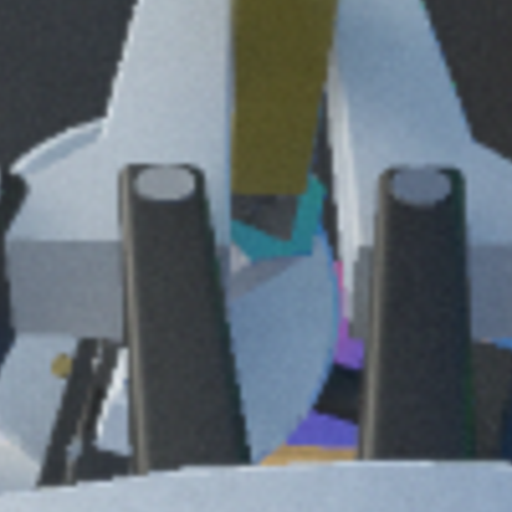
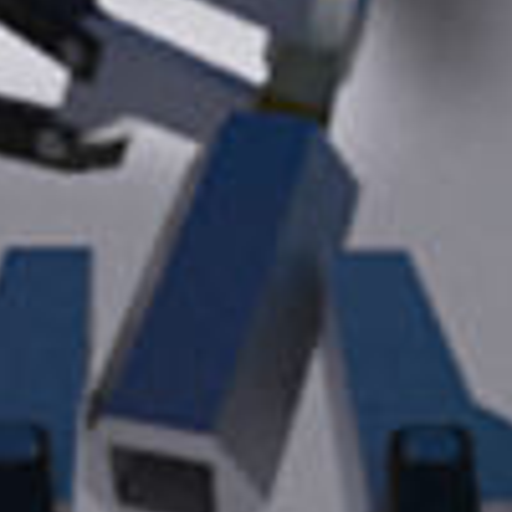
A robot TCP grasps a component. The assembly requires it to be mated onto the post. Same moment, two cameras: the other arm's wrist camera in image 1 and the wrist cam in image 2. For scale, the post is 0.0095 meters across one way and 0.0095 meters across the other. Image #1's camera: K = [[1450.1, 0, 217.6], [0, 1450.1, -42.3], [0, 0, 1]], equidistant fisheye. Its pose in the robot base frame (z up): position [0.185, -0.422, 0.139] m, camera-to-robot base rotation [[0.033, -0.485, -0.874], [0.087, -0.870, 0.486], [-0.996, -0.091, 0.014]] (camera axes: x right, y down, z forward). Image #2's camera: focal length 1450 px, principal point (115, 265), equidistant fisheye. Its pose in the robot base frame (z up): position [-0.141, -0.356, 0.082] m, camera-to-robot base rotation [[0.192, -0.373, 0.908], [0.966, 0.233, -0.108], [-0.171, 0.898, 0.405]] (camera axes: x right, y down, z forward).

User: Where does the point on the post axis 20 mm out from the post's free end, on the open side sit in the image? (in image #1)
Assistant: (264, 211)

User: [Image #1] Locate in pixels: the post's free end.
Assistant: (269, 156)

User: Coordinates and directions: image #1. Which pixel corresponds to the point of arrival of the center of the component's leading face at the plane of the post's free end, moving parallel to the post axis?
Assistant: (268, 156)

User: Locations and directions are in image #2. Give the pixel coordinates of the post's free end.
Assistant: (285, 138)

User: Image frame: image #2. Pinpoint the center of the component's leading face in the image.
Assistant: (275, 172)

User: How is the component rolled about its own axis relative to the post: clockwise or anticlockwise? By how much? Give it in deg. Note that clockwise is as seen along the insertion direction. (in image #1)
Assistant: anticlockwise, 13.8 deg

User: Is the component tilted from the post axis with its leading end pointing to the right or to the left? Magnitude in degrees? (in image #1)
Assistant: right, 26.1 deg

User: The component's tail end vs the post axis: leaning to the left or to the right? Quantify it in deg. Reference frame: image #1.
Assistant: left, 26.1 deg

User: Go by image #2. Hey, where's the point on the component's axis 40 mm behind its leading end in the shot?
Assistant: (172, 459)

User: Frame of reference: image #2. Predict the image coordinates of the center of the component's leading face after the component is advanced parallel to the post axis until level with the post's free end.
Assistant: (285, 138)

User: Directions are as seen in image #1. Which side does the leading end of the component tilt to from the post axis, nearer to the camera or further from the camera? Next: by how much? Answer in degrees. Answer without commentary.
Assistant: further, 4.3 deg

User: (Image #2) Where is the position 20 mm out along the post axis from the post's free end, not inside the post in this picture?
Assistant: (271, 188)

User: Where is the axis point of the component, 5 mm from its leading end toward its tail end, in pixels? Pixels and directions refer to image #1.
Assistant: (246, 208)

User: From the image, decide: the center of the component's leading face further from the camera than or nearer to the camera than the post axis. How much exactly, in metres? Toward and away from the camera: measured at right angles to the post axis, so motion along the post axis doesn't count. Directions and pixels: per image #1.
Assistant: nearer, 0.0001 m

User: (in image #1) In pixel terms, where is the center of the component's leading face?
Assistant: (264, 196)
